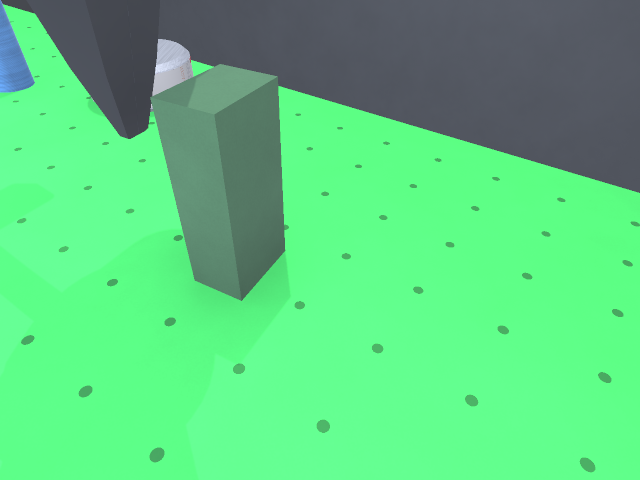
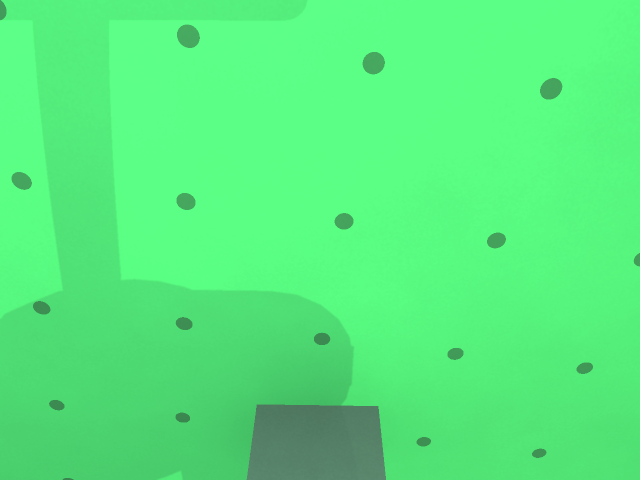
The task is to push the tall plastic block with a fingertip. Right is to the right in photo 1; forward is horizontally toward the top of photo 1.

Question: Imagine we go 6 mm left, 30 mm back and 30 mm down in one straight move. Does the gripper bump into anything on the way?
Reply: No
